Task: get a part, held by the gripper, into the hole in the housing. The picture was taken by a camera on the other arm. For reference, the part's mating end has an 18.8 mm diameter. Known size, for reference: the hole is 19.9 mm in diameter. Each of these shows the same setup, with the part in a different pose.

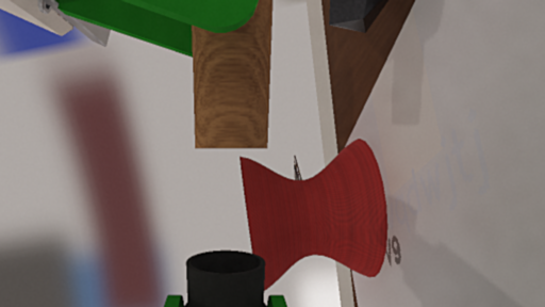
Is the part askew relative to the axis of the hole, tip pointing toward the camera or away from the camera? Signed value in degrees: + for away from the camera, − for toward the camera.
-1
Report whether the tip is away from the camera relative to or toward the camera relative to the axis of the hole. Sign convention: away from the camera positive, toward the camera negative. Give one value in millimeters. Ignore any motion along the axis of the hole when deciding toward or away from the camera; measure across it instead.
1.4
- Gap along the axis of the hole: 30.1 mm

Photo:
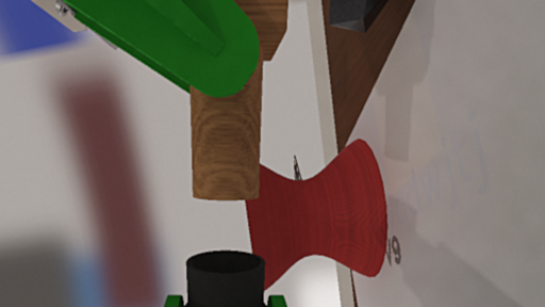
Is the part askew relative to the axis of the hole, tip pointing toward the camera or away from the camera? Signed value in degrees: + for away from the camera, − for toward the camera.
-1
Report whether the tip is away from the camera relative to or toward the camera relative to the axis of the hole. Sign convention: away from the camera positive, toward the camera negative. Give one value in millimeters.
6.6
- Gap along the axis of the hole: 17.2 mm

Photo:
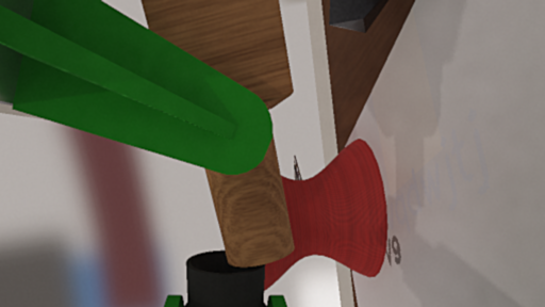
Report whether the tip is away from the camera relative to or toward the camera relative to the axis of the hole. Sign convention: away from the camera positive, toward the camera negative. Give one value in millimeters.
0.0
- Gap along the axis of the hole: 2.4 mm

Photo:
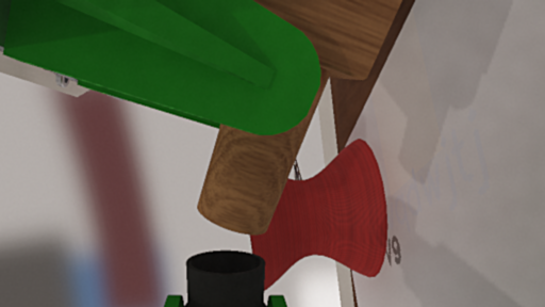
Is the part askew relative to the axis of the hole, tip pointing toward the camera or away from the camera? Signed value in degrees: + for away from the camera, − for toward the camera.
10
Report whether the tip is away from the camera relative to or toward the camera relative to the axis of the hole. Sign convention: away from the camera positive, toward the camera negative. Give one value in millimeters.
-5.8
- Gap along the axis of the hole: 13.8 mm

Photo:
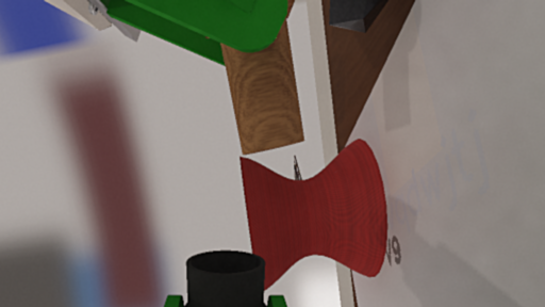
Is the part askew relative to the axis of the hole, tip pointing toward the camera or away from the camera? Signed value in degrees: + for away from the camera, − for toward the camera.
-3
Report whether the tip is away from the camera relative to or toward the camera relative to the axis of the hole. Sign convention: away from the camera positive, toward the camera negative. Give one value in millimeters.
17.7
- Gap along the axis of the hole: 30.0 mm

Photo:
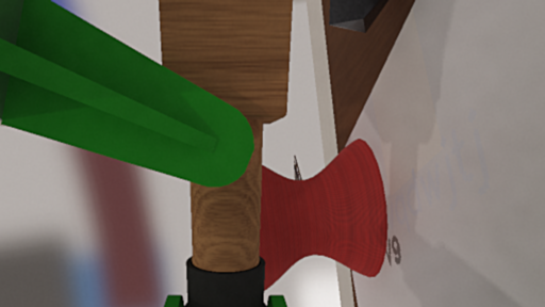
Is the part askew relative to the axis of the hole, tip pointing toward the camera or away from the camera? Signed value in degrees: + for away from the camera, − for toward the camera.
0
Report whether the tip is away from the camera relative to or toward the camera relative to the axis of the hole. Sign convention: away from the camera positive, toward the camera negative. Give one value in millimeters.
0.0
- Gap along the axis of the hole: 0.2 mm
